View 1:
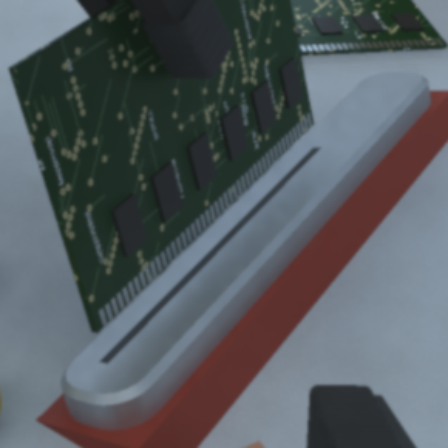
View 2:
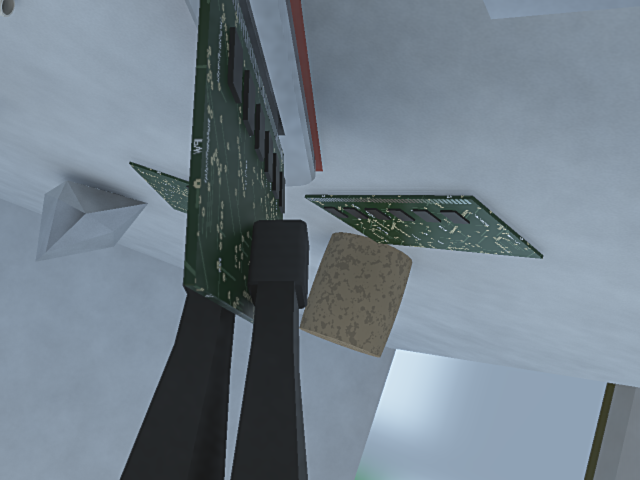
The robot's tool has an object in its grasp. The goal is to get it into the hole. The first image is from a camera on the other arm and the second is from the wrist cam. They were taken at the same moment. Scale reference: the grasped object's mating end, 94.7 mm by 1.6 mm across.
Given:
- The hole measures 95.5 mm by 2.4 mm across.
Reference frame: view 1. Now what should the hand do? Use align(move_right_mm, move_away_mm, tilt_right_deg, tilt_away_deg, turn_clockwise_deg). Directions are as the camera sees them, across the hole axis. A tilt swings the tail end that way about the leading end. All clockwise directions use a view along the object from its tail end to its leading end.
align(0.1, -0.1, 0, 0, 0)
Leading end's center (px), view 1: [217, 215]
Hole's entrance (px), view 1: [224, 240]
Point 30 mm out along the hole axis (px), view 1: [196, 124]
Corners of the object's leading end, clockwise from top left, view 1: [98, 326], [304, 128], [310, 128], [105, 327]
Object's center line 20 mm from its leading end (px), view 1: [198, 136]
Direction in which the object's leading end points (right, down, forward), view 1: [0.25, 0.88, 0.40]
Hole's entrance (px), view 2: [258, 51]
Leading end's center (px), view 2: [258, 77]
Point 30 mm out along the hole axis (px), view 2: [254, 169]
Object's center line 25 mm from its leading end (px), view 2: [255, 177]
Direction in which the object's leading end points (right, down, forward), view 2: [0.00, -0.97, 0.24]
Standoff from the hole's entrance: 7 mm
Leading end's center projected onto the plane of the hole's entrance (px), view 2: [258, 51]
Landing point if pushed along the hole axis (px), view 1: [224, 240]
